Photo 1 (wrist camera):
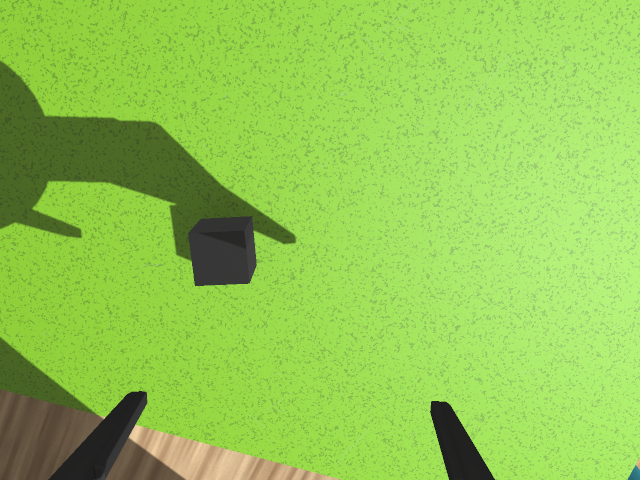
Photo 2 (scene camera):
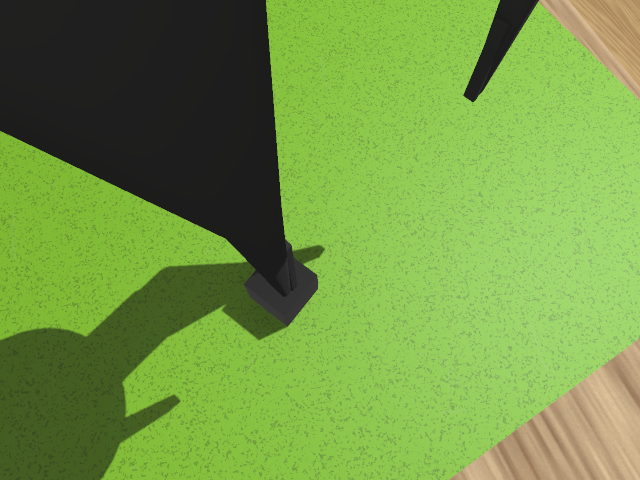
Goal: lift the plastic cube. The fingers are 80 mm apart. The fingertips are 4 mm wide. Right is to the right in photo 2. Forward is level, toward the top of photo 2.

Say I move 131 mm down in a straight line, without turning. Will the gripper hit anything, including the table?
Yes
